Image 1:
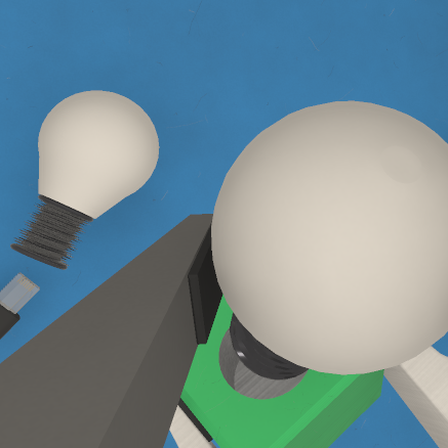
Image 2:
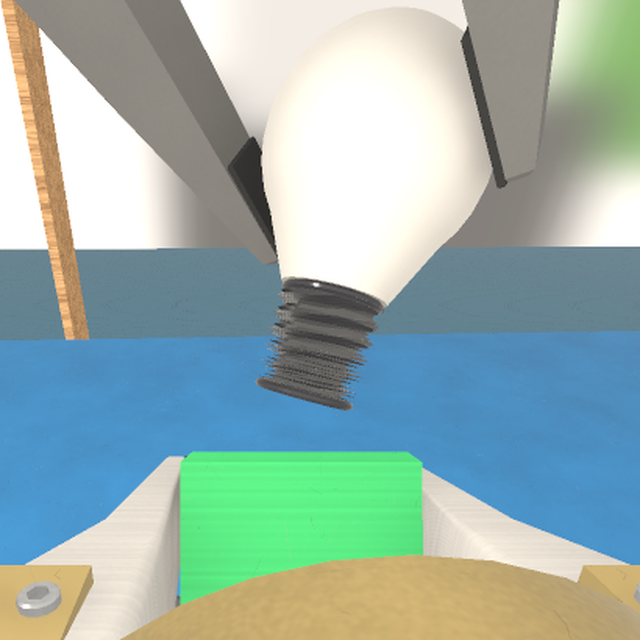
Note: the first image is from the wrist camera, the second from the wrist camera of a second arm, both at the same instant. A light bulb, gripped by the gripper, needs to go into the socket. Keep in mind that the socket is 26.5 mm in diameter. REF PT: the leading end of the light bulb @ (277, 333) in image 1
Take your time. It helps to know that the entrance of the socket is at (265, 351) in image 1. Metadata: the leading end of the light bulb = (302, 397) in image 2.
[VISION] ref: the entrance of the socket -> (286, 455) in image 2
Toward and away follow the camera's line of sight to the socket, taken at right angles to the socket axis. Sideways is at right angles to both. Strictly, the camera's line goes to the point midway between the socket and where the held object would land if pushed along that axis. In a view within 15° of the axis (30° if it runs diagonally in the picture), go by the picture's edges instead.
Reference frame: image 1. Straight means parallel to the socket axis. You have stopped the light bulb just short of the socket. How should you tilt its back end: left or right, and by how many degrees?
Left, 19°

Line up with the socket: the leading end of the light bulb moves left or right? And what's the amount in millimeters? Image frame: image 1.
5 mm left

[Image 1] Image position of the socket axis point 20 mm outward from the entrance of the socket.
(256, 327)

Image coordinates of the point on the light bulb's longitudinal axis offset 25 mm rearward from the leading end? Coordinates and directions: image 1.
(303, 298)

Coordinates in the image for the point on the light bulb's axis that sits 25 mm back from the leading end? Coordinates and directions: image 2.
(332, 297)

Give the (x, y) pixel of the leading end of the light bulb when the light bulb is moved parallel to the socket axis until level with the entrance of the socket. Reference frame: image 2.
(302, 455)

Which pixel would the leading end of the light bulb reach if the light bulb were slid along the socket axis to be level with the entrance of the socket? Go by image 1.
(282, 350)
